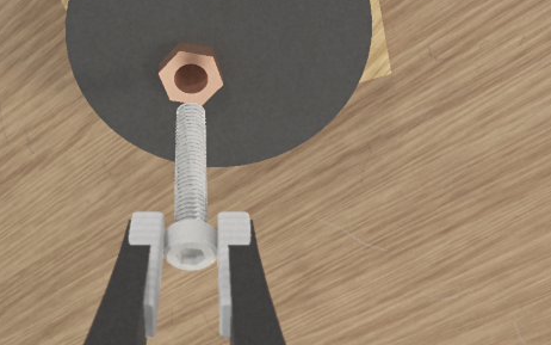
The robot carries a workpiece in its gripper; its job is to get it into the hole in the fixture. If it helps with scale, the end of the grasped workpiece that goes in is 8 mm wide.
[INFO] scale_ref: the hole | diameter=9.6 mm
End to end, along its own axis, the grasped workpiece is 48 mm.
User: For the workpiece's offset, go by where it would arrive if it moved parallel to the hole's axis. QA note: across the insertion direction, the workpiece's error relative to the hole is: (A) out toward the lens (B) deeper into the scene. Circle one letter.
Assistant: B
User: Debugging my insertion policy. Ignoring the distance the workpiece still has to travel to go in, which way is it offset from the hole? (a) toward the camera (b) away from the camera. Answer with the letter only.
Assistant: b
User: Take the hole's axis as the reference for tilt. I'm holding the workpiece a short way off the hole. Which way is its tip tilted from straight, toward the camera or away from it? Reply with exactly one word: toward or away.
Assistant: toward
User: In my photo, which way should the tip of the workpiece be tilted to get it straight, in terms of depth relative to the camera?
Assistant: Away from the camera
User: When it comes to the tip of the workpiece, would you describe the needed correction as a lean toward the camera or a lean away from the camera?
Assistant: Away
